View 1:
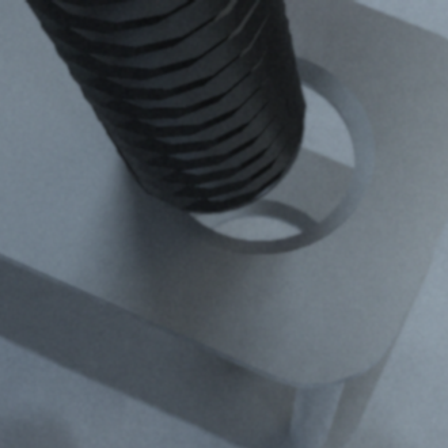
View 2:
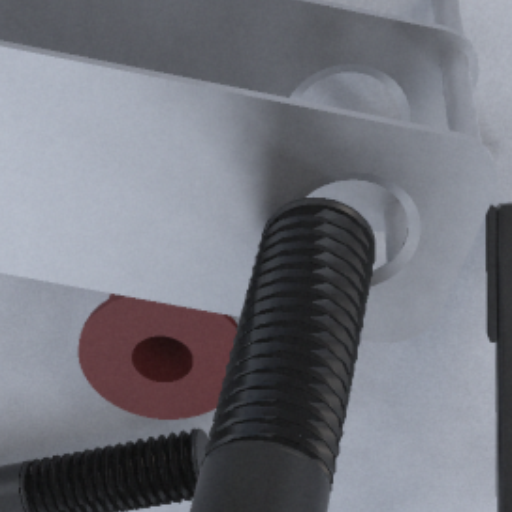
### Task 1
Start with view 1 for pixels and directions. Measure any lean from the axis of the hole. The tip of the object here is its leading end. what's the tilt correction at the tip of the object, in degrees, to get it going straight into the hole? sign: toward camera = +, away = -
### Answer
+4°

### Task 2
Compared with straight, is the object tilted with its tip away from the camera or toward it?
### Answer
It's tilted with its tip away from the camera.

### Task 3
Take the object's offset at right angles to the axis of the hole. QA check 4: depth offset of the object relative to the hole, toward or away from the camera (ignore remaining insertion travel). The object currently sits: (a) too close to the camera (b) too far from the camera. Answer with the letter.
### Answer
b

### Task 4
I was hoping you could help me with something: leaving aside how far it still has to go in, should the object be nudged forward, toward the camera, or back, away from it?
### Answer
forward

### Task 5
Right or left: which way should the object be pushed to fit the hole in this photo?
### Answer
It should be pushed to the right.

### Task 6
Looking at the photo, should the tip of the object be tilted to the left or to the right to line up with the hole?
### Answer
To the left.

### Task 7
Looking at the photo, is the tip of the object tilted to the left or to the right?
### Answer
To the right.

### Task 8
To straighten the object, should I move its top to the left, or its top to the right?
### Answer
Top to the right
